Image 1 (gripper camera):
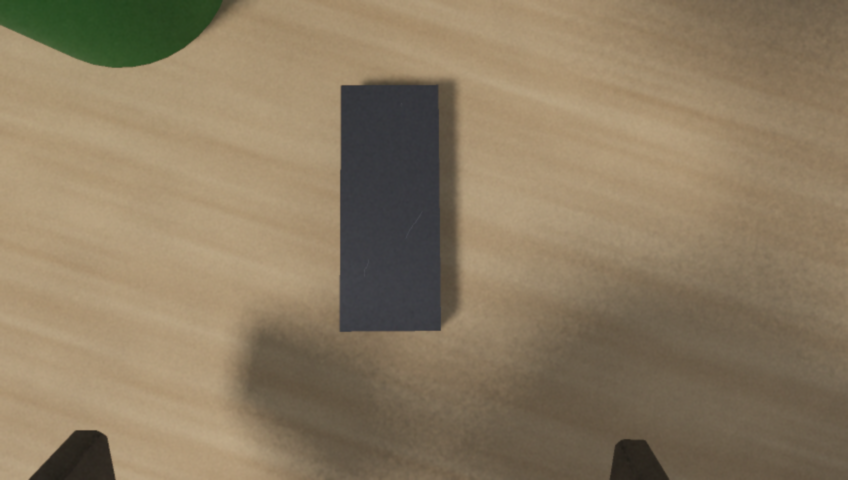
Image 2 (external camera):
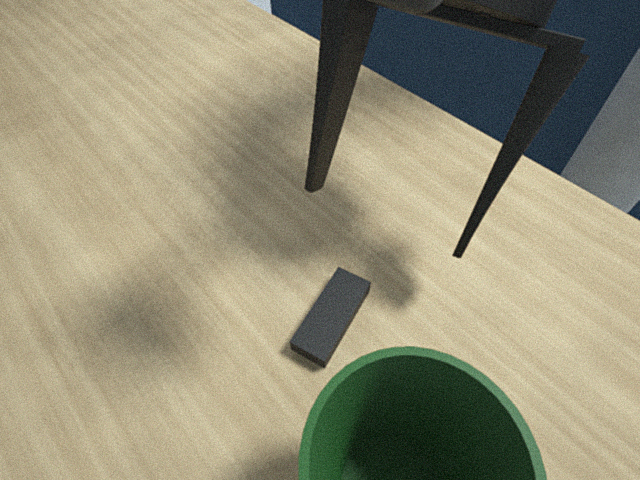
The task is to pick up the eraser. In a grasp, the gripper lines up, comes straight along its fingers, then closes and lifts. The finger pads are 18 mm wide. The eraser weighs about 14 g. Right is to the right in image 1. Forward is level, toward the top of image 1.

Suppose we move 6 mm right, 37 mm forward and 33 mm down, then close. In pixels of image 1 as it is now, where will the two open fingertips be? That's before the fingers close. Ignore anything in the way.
(203, 275) and (592, 282)

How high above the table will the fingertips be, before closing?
11 mm

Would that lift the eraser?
Yes.
